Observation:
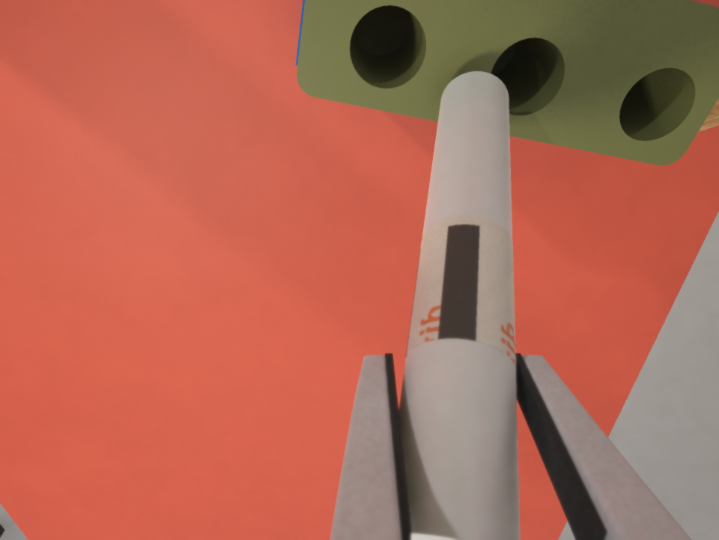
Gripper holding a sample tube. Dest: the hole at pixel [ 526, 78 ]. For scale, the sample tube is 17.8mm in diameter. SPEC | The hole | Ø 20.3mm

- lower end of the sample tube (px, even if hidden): (474, 100)
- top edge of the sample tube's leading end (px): (478, 72)
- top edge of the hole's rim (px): (534, 37)
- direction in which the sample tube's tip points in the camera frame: [0.18, -0.76, 0.62]
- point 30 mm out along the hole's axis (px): (566, 110)
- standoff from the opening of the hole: 5.3 mm
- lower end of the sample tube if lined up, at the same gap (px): (532, 83)
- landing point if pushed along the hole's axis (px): (470, 95)
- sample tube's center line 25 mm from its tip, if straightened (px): (496, 130)
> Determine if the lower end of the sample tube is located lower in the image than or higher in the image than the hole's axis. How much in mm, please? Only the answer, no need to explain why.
4.6 mm lower
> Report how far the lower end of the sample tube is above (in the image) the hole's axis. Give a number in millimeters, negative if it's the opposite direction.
-4.6
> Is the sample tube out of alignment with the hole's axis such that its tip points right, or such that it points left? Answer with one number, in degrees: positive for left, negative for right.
-11
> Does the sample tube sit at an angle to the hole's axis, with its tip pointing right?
yes
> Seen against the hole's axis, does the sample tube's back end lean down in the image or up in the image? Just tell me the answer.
down
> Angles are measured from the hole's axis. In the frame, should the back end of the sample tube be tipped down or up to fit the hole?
up
